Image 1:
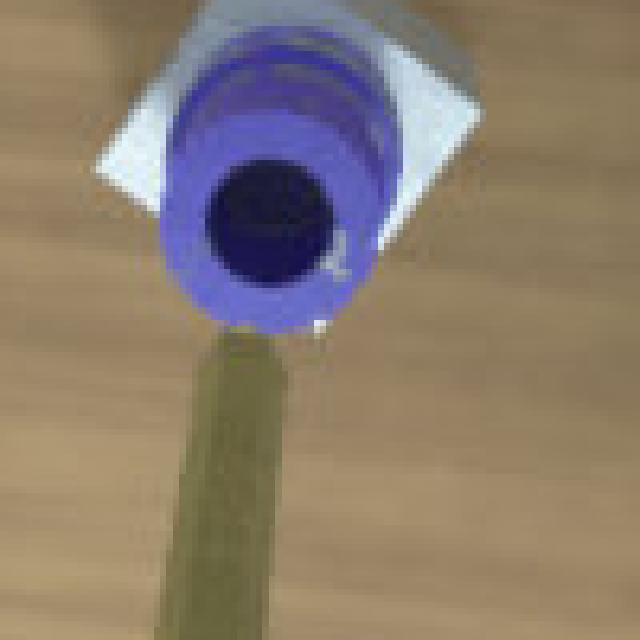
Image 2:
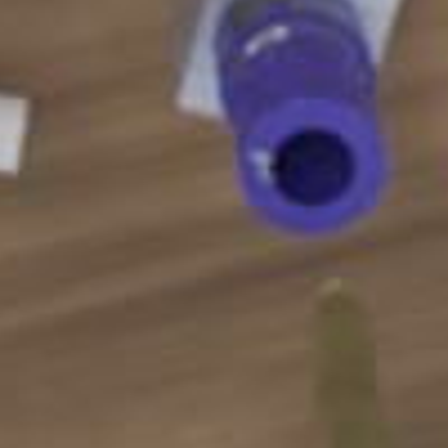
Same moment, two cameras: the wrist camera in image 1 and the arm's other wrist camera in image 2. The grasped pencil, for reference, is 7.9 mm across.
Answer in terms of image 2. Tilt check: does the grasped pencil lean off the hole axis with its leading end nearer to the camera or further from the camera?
Further
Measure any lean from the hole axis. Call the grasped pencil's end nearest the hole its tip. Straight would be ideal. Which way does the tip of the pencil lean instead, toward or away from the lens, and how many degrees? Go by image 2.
Away from the lens, 5°
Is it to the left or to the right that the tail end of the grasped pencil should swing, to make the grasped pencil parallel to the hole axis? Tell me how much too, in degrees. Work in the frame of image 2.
1° right
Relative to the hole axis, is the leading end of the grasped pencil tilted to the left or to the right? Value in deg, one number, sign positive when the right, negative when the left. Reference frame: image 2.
1
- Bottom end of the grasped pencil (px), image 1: [248, 326]
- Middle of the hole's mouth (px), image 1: [269, 223]
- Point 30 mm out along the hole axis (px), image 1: [256, 280]
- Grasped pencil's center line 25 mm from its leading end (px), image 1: [237, 413]
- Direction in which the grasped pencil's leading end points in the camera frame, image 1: [0.03, -0.43, 0.90]
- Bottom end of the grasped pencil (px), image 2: [333, 277]
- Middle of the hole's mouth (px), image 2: [313, 167]
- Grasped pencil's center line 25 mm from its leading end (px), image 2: [341, 352]
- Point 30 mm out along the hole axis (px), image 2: [329, 252]
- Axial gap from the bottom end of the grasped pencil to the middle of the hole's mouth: 41.6 mm
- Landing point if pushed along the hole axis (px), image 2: [310, 156]
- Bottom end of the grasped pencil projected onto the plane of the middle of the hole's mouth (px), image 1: [267, 241]
